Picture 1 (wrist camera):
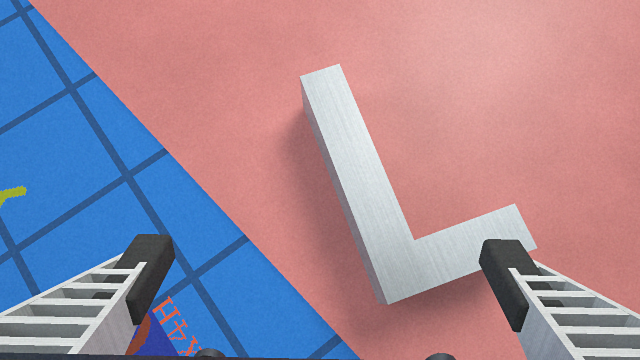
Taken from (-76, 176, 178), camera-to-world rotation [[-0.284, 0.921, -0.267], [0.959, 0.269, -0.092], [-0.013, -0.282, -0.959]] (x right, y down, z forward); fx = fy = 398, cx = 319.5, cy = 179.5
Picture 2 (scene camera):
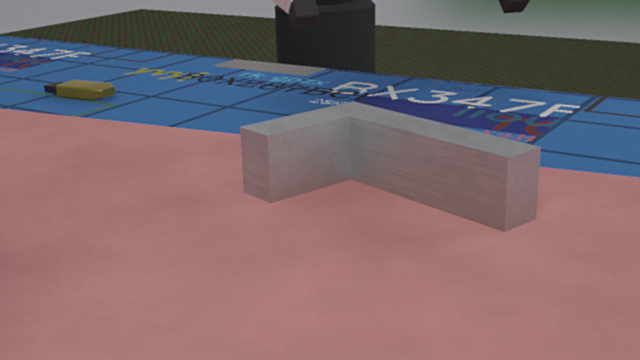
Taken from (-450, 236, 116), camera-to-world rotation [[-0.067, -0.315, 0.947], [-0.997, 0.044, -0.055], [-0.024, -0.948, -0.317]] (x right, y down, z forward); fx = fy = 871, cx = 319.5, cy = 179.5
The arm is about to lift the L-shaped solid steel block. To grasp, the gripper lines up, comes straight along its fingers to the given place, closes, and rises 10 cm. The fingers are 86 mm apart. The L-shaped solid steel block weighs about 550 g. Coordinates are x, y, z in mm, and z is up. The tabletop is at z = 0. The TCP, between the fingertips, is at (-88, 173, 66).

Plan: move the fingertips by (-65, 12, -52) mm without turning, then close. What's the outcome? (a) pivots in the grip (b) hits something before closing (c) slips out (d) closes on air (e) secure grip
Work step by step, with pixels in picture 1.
Open fingertips: (296, 128) and (488, 130)
Their height above the table: 13 mm
Way in: clear.
The fingers overlap it by 23 mm from their tips.
Width at the pads: 18 mm
Once gripped, the pads press on it head-on.
Weight: about 550 g
Center of mass: (388, 201)
The pads can hold that.
Answer: e
